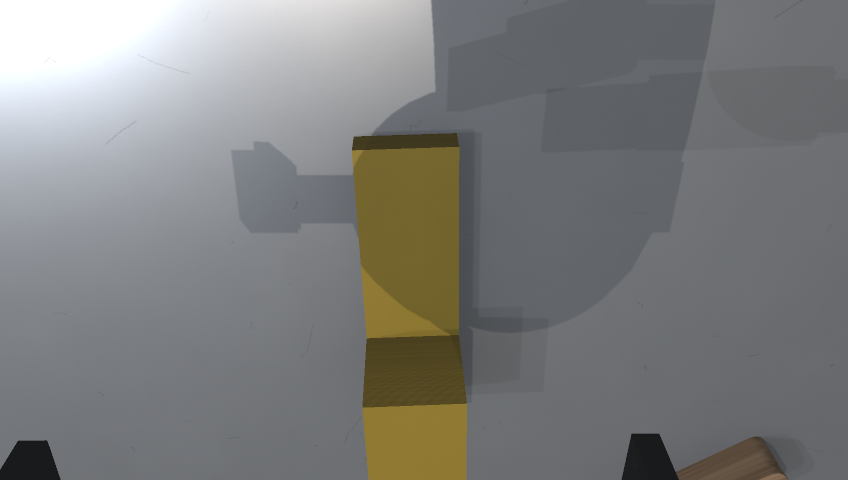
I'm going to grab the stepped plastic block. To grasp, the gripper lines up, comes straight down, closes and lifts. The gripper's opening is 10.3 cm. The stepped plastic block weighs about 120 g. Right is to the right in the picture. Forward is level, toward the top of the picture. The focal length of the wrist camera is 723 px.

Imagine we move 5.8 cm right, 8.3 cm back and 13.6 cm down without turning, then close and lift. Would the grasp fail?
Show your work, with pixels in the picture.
Open fingertips: (395, 355) and (646, 353)
Their height above the table: 2.8 cm
Way in: a finger hits the stepped plastic block at (383, 406).
Answer: Yes.

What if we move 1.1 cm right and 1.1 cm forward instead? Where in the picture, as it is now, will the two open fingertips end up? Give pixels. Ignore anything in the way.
(109, 434) and (687, 427)
